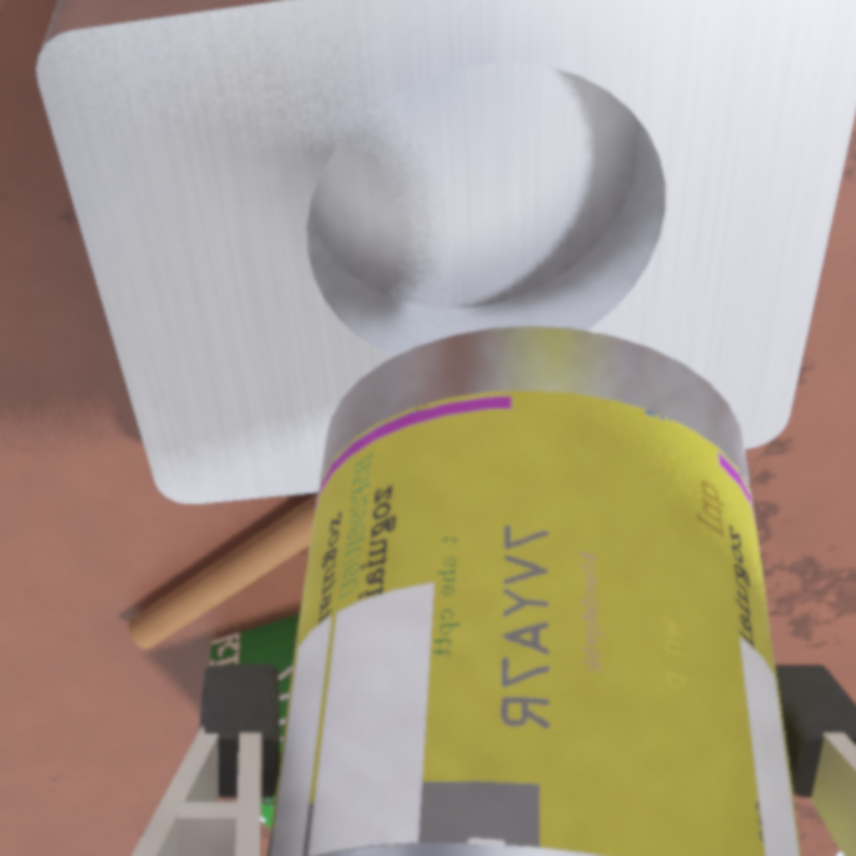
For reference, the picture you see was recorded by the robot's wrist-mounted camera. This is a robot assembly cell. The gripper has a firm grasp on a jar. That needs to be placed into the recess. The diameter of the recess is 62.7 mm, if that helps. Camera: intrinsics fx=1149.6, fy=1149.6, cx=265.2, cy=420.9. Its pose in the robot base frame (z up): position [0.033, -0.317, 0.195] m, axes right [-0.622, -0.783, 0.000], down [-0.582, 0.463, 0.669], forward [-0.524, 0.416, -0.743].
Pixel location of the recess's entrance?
[484, 231]
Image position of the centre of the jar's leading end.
[526, 453]
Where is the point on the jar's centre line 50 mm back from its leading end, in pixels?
[524, 783]
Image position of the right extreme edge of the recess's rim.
[665, 181]
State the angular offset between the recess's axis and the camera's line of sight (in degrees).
34 degrees
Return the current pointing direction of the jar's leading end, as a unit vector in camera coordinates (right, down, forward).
[0.14, -0.78, 0.60]
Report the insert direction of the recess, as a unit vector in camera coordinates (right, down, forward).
[0.00, -0.67, 0.74]
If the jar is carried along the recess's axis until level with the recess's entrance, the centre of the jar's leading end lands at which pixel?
[479, 260]
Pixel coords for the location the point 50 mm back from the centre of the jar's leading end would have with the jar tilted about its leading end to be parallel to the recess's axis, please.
[599, 752]
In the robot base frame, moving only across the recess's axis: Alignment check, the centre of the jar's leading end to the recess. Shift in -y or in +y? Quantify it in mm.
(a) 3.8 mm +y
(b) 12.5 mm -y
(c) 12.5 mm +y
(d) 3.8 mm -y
d
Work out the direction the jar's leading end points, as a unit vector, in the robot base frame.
[0.05, -0.22, -0.97]
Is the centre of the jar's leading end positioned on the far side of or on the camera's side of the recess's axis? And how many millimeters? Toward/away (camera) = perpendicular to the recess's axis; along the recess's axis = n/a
far side, 5.7 mm
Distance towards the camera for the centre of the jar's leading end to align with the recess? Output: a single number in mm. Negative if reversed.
+5.7
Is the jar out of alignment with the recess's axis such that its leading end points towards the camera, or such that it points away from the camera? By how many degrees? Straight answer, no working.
towards, 7 degrees
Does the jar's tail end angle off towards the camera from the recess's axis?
no
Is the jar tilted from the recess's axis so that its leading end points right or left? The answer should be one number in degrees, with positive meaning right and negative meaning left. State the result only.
+11
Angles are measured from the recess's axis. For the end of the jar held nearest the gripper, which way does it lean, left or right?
left
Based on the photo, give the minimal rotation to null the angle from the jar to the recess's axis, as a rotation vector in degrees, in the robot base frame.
[13, 3, 0]
